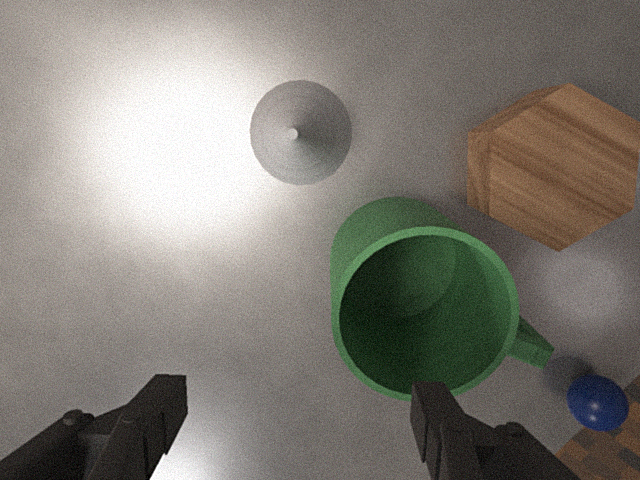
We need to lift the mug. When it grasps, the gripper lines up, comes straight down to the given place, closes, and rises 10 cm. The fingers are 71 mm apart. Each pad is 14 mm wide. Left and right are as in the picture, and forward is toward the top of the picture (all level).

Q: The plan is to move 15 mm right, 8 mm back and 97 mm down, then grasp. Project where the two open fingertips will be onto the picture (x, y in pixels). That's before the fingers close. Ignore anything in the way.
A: (272, 305) and (407, 309)

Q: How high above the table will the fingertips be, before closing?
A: 53 mm

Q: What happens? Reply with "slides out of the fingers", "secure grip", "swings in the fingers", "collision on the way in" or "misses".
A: secure grip
